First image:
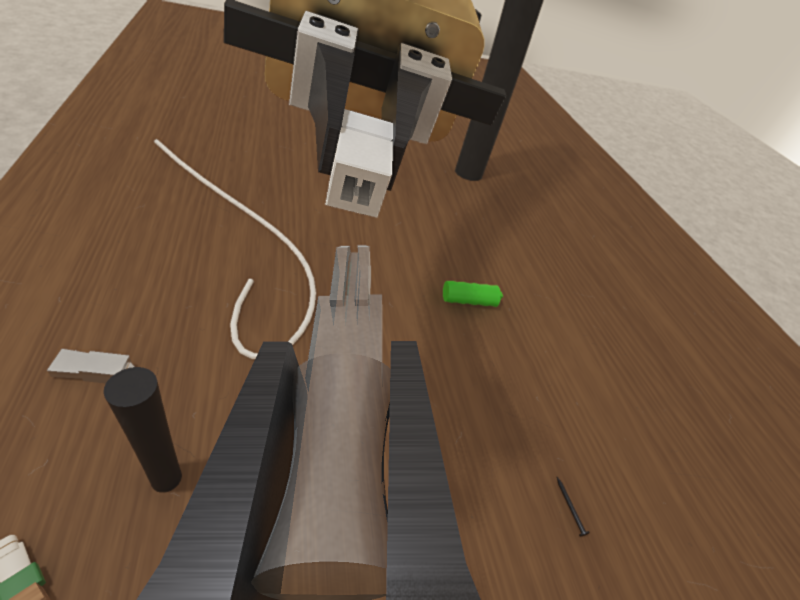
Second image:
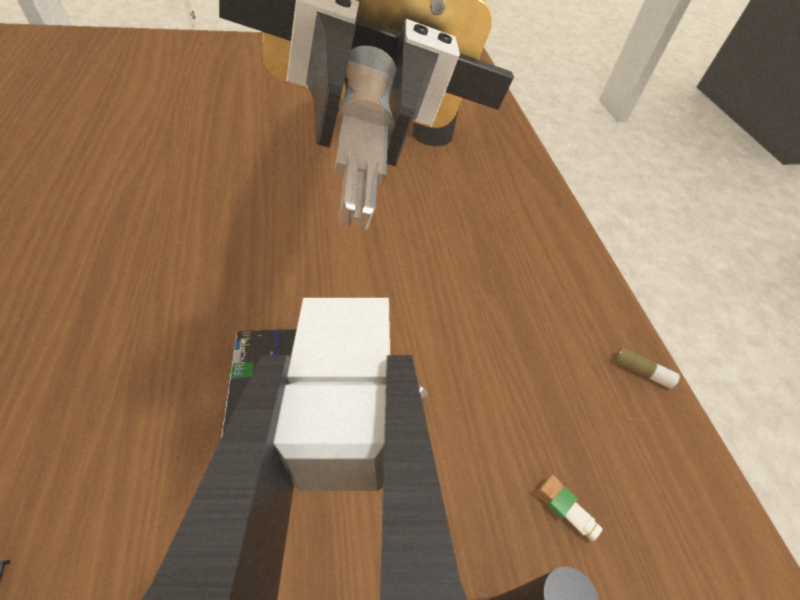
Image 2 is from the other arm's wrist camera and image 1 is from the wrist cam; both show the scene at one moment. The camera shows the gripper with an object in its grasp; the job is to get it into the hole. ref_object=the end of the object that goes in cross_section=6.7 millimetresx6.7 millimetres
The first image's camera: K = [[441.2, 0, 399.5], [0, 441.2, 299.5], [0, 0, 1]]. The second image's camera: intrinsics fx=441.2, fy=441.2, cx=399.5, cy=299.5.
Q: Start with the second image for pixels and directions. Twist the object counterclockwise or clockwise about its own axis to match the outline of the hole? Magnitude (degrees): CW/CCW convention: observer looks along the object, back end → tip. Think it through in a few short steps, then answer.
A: Across its tip, its midline runs from (344, 217) to (367, 222)
Matched to the hole, that would run from (344, 219) to (367, 219)
So it's rolled about 18° counterclockwise
=> Clockwise, 18°
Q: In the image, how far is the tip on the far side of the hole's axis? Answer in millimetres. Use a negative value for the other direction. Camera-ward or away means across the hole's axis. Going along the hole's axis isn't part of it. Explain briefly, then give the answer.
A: The second image: tip at (355, 219), hole at (349, 323)
The first image: tip at (354, 255), hole at (357, 191)
Let g be the gap along the axis, d the offset away from the second image's camera, and s the offset to the right in the second image
s ≈ -0.9 mm
In the second image it looks 22.1 mm out along the axis: 0.77 g - 0.64 d = 22.1
In the first image it looks 13.1 mm out along the axis: 0.59 g + 0.81 d + 0.02 s = 13.1
Solving: g = 26.3 mm, d = -2.9 mm
=> -2.9
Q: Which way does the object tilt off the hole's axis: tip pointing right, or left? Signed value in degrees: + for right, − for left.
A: 1
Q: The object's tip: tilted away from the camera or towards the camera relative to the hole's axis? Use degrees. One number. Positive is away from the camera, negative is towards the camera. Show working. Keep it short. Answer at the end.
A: Tip at (355, 219)
50 mm back along its center line: (367, 91)
If it were straight, that would be at (367, 114)
The difference has a component of 24.0 px towards the camera
At about 3.53 px/mm, that's 24.0 / 3.53 = 6.8 mm
Its back end leans asin(6.8 / 50) = 8° that way, so its tip points away from the camera
=> 8
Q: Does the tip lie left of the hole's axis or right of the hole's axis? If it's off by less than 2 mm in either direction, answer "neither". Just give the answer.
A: neither
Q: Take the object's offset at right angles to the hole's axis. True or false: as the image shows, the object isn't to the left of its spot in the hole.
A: False
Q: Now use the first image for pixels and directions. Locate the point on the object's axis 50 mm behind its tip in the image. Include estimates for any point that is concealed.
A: (335, 491)
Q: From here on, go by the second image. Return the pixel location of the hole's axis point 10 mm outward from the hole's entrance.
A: (353, 283)
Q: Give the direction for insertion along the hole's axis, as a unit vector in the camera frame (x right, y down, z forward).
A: [0.00, 0.73, -0.68]
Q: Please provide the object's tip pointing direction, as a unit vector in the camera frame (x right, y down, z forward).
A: [-0.01, 0.82, -0.57]
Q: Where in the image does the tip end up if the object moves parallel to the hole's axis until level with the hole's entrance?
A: (345, 312)
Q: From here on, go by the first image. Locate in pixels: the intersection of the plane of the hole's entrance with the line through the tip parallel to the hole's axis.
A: (361, 182)
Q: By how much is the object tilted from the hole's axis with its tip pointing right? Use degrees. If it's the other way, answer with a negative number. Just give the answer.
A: -1
